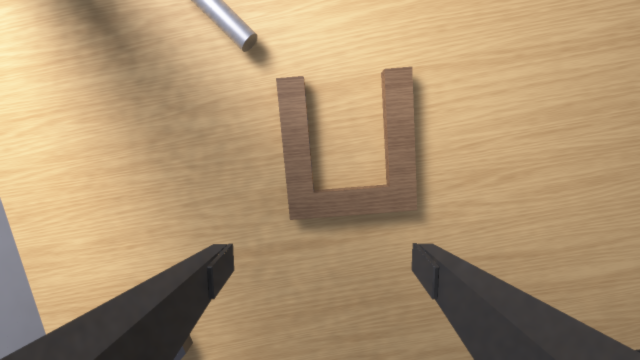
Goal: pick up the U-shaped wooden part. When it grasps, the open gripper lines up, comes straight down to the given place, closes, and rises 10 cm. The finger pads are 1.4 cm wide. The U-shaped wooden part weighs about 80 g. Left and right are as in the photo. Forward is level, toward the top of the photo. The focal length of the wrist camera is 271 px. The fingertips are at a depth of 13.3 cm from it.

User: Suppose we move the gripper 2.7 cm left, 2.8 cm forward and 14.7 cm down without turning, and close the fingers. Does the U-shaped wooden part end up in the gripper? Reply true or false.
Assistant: true

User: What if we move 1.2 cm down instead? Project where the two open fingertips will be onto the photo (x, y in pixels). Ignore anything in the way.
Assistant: [241, 247] and [404, 247]

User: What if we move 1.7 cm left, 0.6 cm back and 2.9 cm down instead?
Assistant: [222, 246] and [367, 245]

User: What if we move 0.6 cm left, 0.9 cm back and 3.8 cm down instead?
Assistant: [244, 245] and [381, 245]

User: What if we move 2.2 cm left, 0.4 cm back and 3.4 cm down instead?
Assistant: [216, 240] and [357, 240]

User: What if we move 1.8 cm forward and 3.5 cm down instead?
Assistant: [251, 205] and [394, 204]

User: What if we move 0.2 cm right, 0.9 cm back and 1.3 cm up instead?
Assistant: [229, 289] and [424, 289]

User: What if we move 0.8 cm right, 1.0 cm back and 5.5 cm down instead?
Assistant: [271, 238] and [396, 237]

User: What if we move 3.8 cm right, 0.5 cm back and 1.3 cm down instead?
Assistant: [312, 255] and [473, 254]
